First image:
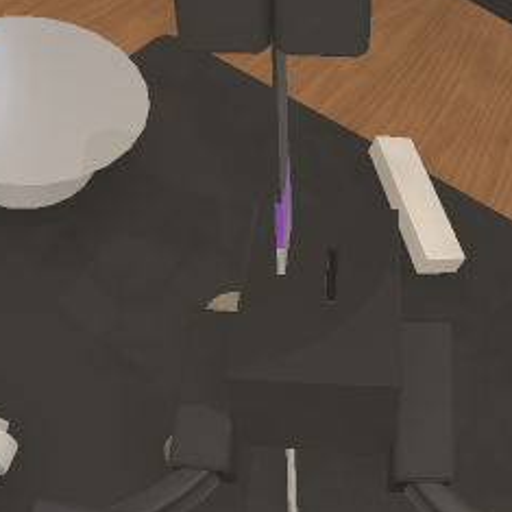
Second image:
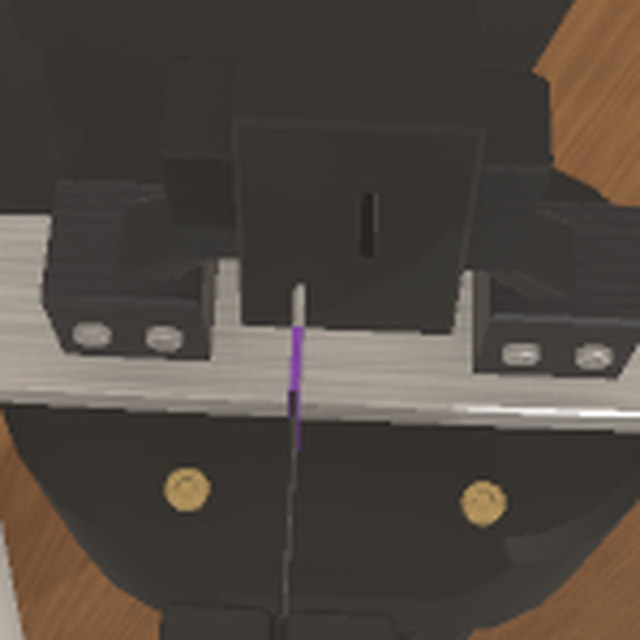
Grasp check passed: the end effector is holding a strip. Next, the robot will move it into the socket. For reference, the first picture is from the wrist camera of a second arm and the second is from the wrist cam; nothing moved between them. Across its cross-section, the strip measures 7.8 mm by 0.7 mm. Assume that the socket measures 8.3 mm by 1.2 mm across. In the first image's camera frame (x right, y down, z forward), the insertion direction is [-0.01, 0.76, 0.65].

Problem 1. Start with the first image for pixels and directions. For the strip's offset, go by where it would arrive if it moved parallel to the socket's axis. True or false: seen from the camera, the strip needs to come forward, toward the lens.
False
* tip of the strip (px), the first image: (284, 249)
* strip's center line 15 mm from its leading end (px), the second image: (289, 477)
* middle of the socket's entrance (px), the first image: (331, 273)
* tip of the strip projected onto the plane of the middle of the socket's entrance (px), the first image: (286, 288)
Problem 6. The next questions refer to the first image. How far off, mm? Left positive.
5.3 mm
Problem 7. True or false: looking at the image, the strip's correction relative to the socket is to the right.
True
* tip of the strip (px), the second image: (299, 317)
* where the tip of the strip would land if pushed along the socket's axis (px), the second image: (304, 246)
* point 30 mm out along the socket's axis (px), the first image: (337, 60)
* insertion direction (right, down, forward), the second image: [0.07, -0.81, 0.59]
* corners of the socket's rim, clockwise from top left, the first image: (327, 247), (337, 247), (334, 300), (324, 300)
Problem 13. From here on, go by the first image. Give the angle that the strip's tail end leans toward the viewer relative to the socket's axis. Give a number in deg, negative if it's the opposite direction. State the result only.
-3.7
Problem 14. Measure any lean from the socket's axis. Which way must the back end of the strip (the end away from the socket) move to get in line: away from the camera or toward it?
Toward it
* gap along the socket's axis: 7.1 mm
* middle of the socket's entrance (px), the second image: (367, 228)
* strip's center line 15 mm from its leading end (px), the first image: (281, 138)
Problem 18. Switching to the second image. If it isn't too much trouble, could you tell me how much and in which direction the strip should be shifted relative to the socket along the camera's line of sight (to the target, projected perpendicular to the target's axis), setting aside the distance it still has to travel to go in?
2.8 mm toward the camera
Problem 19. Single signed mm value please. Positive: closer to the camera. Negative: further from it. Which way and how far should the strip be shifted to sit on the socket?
2.8
